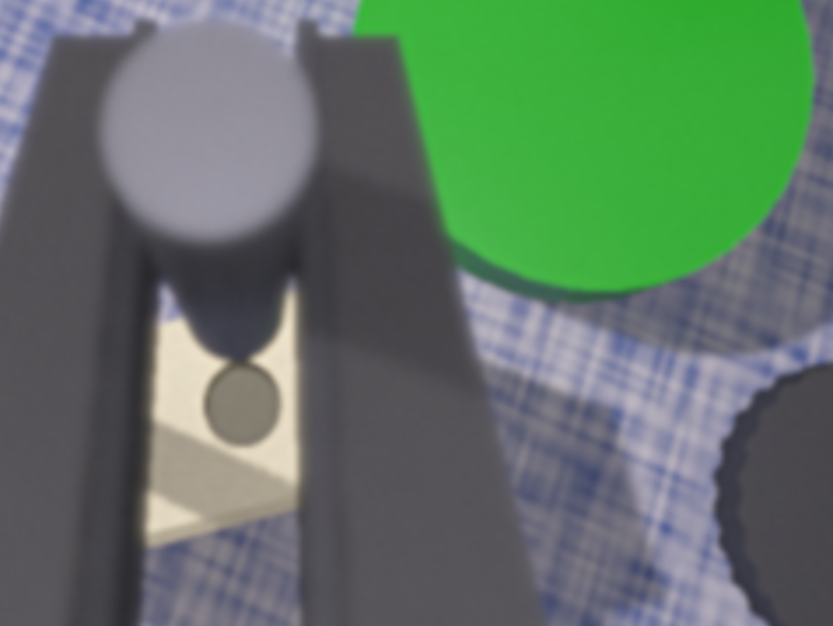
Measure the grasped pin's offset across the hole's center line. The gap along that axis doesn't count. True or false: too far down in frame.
False
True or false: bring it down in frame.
True
